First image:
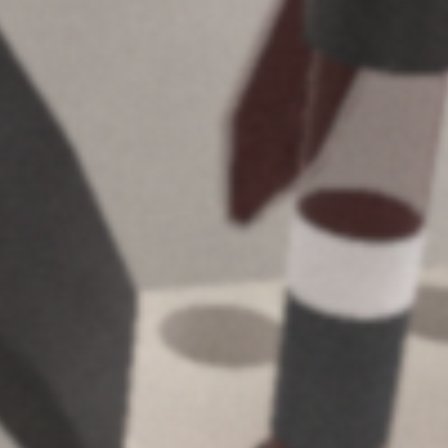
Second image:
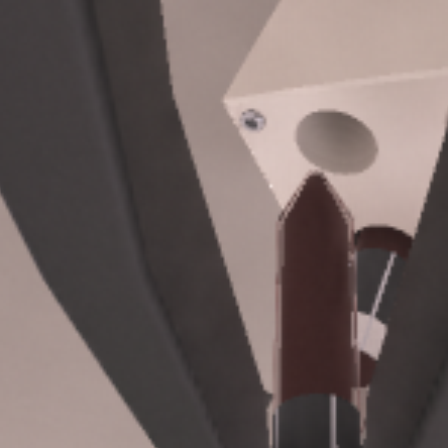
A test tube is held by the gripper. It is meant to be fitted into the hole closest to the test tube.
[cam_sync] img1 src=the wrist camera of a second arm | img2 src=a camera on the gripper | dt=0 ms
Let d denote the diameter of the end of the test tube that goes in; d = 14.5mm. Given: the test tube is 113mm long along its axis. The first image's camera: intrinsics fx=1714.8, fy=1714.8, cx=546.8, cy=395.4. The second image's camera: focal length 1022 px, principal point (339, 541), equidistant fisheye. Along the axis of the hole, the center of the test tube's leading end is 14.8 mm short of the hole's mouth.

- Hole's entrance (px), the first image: (225, 335)
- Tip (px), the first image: (235, 223)
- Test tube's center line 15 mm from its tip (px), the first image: (280, 127)
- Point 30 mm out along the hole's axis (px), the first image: (247, 127)
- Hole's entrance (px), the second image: (336, 143)
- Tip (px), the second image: (315, 176)
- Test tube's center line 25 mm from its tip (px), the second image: (315, 272)
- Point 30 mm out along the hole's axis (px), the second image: (293, 243)
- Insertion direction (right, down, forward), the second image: [0.27, -0.86, 0.42]
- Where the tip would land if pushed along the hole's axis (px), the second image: (336, 129)
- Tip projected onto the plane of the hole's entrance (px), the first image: (225, 321)
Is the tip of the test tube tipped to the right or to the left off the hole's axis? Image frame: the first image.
Left
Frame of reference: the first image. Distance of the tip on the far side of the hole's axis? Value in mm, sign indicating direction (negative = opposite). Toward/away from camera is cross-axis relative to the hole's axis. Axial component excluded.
3.8
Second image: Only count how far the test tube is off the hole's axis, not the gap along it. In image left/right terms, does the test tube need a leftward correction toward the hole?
No
